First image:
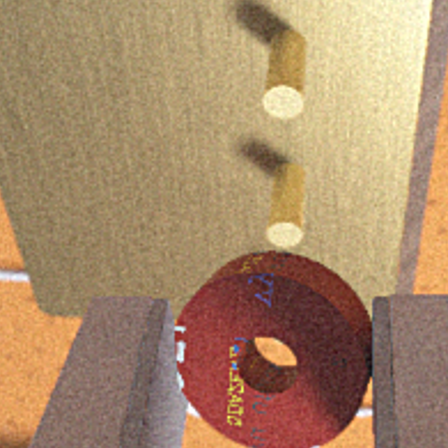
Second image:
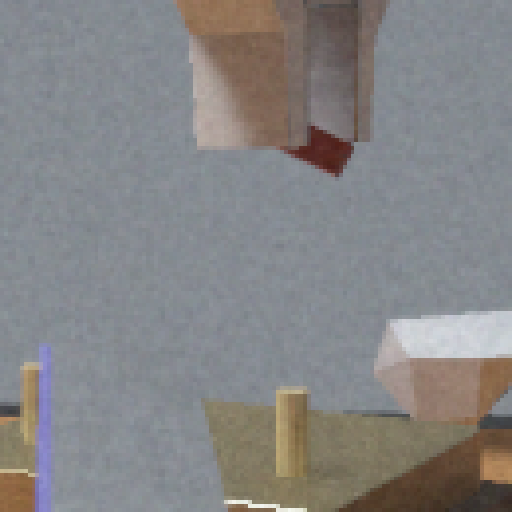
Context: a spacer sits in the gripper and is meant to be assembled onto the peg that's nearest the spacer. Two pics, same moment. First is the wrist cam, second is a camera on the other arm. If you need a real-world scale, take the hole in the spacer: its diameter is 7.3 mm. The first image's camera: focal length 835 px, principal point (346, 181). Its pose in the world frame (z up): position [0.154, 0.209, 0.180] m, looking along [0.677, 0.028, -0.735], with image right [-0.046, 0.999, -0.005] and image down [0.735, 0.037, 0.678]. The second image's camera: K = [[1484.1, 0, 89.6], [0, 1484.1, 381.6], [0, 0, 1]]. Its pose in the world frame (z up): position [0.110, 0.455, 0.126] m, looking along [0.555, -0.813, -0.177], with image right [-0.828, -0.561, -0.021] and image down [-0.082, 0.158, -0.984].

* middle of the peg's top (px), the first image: (283, 102)
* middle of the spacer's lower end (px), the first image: (283, 338)
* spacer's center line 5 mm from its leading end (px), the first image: (270, 359)
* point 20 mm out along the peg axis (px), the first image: (274, 188)
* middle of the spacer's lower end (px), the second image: (282, 151)
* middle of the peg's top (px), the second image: (292, 390)
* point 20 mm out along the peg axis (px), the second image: (293, 286)
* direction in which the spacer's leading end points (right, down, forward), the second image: [-0.44, 0.88, 0.19]
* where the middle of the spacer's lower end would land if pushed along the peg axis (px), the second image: (282, 392)
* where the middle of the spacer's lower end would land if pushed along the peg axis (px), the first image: (300, 107)

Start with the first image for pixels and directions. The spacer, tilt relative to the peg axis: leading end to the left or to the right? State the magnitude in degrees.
right, 15 deg

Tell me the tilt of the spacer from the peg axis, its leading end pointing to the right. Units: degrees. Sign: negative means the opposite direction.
15

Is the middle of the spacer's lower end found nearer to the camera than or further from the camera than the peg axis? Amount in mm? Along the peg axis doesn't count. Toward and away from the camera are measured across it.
further, 1 mm

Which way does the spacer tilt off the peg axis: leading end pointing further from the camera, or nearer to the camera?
further

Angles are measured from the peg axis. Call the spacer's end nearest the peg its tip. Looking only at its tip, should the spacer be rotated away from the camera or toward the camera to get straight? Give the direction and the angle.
Toward the camera, 23°
